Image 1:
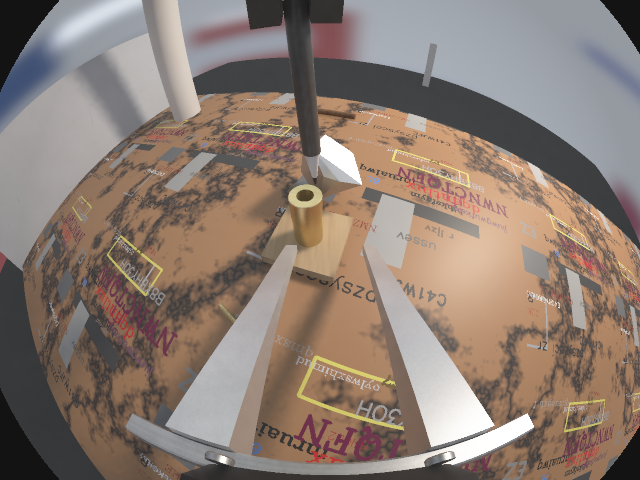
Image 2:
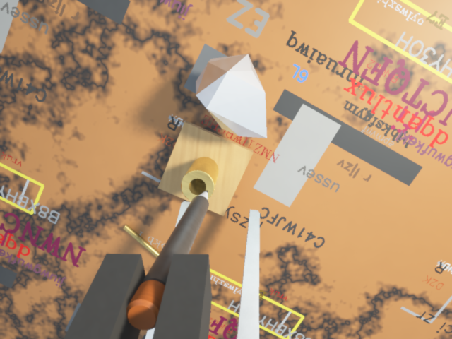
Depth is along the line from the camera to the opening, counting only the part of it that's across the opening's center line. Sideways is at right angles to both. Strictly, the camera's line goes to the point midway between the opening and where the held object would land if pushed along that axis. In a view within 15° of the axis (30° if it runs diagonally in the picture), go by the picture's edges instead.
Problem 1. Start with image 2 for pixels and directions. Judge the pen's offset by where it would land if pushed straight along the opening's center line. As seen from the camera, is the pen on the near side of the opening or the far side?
near
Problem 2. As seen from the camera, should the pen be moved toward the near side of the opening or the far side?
far
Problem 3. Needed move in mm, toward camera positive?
-2.6 mm
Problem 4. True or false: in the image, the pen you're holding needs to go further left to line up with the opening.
True
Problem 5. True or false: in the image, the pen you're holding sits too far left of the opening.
False
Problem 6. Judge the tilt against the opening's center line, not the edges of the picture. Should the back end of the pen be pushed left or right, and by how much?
Right, 3°
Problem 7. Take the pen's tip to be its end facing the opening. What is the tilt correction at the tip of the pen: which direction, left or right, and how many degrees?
Left, 3°
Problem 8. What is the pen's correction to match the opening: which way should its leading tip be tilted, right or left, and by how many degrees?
Left, 3 degrees
